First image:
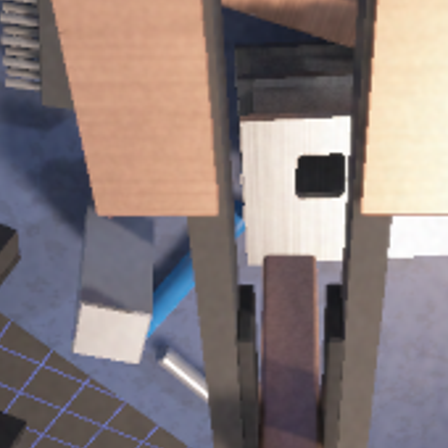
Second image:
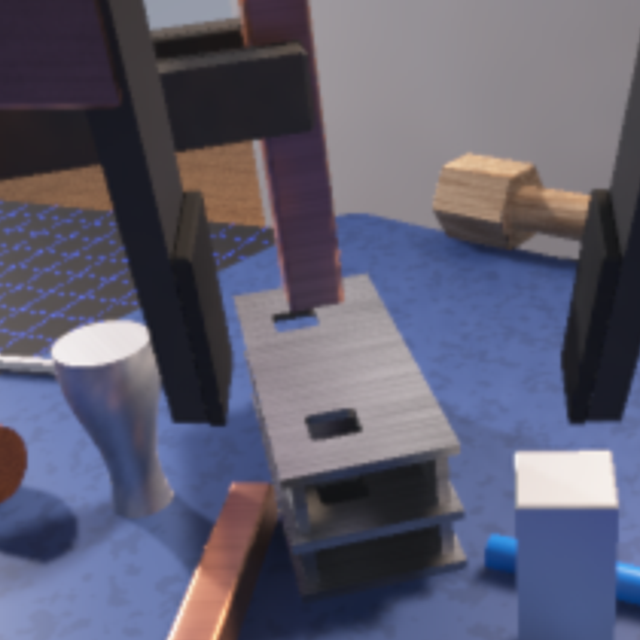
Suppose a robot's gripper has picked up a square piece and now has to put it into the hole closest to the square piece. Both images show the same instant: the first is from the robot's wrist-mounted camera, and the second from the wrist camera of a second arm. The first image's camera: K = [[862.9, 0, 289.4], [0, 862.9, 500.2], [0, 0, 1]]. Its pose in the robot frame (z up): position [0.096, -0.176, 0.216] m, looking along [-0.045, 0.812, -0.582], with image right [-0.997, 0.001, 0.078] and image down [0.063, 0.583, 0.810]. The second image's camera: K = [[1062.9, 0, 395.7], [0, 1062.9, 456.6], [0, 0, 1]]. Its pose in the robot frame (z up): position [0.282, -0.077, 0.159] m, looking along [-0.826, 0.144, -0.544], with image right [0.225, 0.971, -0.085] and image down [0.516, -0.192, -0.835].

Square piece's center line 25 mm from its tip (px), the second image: (297, 176)
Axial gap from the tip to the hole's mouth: 37 mm
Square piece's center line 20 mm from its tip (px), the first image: (290, 342)
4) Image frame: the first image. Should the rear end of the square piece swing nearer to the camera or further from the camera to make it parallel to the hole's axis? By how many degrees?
1° further
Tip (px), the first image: (289, 276)
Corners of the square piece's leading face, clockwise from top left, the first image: (262, 254), (316, 254), (315, 296), (264, 297)
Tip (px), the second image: (313, 294)
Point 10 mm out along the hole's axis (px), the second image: (327, 385)
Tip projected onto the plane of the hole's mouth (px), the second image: (334, 448)
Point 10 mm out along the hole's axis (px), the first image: (325, 202)
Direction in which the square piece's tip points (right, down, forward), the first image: [0.00, -0.81, 0.59]
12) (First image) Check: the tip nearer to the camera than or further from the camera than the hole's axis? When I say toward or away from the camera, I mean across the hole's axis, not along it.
Nearer
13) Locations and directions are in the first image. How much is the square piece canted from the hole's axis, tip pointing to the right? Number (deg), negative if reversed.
4
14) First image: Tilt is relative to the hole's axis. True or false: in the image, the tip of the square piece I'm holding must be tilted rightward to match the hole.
False
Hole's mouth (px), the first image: (321, 176)
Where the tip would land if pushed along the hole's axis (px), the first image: (277, 173)
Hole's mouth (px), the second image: (333, 424)
